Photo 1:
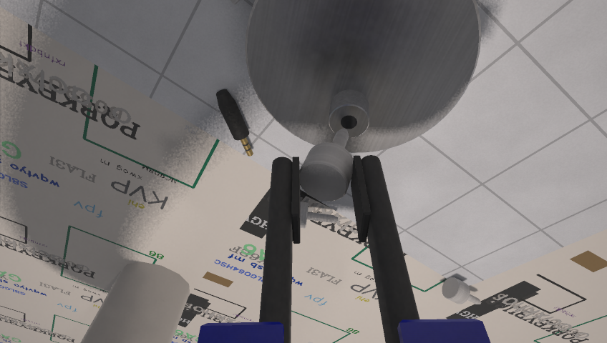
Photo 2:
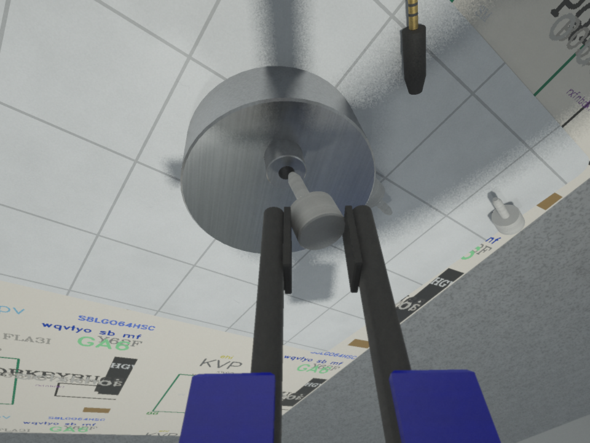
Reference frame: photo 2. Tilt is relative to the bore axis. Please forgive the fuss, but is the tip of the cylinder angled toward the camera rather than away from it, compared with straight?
Yes
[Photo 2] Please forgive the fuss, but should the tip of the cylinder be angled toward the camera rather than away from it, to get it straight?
No
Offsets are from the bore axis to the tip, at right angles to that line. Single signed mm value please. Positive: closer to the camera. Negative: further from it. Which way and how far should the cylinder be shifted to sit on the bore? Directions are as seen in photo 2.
-1.4
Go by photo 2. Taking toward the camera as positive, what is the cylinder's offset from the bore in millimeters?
1.4 mm
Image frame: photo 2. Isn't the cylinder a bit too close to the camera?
Yes
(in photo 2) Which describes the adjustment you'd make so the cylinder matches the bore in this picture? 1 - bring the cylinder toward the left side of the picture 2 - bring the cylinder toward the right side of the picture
1
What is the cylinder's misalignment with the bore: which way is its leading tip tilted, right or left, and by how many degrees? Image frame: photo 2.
Left, 11 degrees
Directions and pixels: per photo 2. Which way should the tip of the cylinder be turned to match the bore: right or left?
Right
